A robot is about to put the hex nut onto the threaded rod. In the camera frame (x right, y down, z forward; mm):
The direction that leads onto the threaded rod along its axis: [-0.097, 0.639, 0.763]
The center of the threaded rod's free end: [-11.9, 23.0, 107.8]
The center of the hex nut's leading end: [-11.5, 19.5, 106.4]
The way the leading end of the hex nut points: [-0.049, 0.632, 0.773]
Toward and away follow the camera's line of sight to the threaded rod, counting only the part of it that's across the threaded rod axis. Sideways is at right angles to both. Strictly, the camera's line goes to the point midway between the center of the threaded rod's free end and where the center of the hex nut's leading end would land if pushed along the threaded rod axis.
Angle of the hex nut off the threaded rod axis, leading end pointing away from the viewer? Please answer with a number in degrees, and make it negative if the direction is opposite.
+1

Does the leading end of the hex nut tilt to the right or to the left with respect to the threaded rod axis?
Right

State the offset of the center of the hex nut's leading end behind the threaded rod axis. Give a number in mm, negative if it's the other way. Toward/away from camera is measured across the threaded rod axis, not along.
+2
